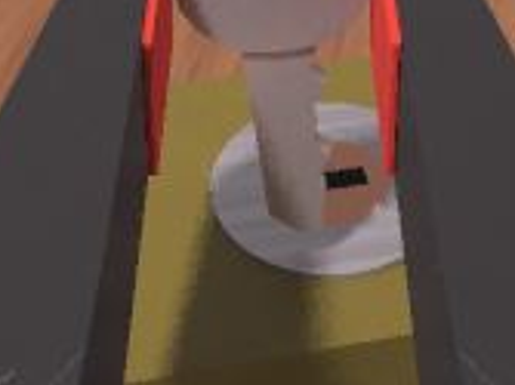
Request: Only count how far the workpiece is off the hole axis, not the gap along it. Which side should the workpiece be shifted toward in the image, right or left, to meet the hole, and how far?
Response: Right, 2.2 mm
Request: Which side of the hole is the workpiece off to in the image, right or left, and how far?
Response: Left, 2.2 mm
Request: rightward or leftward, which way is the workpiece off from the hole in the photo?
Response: leftward
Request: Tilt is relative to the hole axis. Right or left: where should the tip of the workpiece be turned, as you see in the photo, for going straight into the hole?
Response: left
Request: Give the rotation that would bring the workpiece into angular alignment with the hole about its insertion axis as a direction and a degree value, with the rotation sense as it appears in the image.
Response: anticlockwise 10 deg
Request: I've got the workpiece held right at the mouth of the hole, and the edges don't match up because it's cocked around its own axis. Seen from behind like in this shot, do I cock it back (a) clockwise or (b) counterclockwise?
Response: b
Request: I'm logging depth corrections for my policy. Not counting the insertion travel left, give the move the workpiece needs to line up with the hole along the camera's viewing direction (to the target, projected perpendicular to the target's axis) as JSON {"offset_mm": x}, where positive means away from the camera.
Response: {"offset_mm": 10.8}
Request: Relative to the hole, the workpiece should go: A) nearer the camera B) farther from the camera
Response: B
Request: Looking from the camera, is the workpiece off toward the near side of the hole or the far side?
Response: Near side
